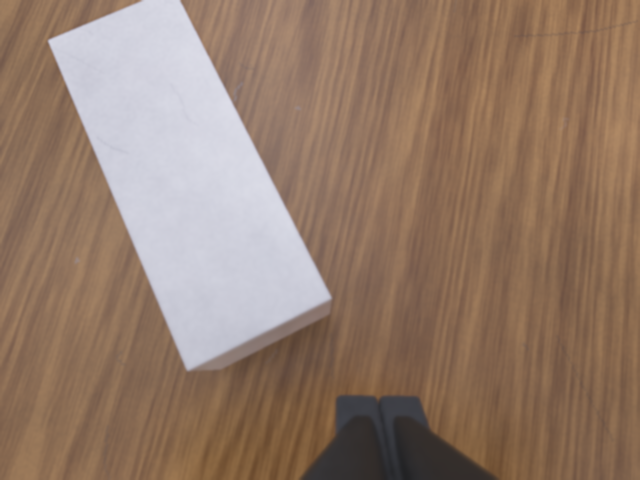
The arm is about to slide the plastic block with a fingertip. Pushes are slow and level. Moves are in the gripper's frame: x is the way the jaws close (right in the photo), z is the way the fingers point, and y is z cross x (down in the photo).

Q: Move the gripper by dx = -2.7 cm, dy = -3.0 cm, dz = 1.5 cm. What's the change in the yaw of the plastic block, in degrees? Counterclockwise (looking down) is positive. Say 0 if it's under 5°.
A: 0

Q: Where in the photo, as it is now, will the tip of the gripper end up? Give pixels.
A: (242, 244)

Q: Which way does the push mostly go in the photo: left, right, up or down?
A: up

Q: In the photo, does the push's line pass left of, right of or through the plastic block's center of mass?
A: Through it

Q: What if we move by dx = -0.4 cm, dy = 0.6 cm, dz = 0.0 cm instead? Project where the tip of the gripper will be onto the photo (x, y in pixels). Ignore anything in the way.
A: (355, 448)
